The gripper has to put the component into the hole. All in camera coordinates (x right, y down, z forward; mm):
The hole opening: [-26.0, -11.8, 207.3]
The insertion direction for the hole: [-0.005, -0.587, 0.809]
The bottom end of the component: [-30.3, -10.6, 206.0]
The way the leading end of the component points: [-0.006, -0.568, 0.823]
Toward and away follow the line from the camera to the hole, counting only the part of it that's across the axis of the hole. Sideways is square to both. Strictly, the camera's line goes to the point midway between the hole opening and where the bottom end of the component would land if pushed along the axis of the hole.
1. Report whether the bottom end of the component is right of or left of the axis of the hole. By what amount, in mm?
left, 4.2 mm
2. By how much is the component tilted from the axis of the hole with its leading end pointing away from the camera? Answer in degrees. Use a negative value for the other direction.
1
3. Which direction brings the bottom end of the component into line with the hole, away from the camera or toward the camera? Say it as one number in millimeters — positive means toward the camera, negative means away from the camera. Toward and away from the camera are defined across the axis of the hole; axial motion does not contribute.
1.2
